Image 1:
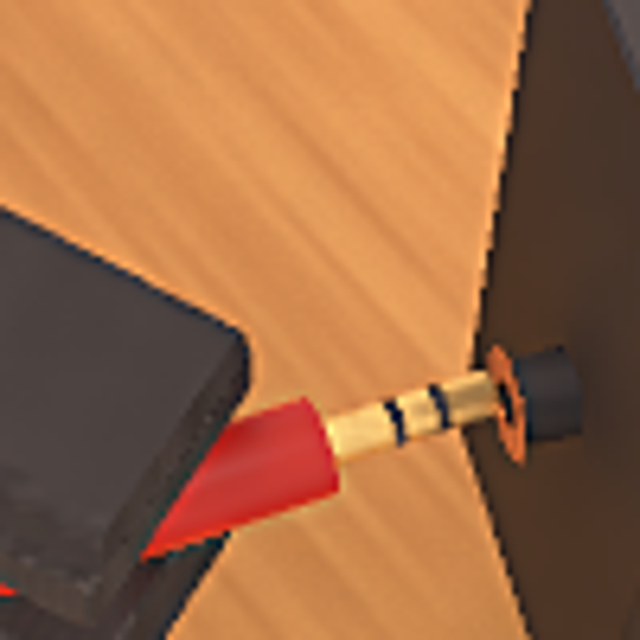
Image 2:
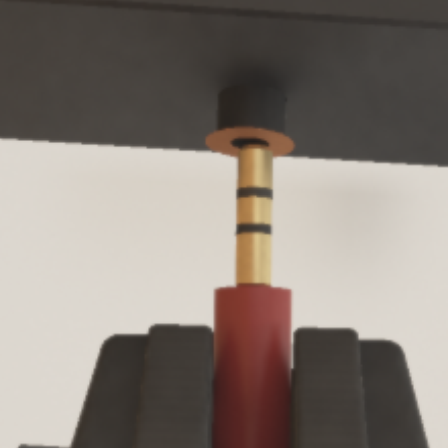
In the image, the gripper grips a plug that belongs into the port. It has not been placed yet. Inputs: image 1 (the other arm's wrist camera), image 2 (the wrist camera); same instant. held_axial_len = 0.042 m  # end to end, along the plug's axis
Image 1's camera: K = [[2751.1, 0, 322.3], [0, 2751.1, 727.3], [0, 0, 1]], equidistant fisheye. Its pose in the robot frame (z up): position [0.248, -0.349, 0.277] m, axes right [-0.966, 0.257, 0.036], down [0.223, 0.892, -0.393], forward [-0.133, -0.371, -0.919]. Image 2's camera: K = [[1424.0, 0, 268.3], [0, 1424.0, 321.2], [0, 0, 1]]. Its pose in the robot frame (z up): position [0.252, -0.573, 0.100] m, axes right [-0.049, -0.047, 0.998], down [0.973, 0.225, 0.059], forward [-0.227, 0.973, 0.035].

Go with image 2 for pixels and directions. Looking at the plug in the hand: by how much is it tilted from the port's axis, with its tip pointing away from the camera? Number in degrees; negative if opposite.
-8

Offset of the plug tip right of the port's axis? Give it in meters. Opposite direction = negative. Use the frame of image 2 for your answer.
0.0005

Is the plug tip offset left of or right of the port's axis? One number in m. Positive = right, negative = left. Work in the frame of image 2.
0.0005

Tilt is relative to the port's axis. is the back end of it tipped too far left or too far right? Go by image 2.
right

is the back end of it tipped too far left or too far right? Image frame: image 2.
right

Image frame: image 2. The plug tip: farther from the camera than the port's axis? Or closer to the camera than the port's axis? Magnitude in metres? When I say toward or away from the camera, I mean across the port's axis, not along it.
Closer, 0.0011 m

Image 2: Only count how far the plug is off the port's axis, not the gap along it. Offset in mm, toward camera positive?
1.1 mm
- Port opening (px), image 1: (507, 404)
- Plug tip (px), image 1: (493, 390)
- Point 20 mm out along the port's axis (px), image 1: (243, 461)
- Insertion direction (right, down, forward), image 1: [0.97, -0.22, 0.13]
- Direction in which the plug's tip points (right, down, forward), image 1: [0.92, -0.32, 0.22]
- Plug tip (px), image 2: (255, 147)
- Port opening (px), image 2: (249, 143)
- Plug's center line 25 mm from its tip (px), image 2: (251, 404)
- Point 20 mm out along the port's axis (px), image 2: (238, 342)
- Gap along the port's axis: 0.0008 m
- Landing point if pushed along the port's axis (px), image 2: (255, 139)
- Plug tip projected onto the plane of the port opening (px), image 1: (504, 388)
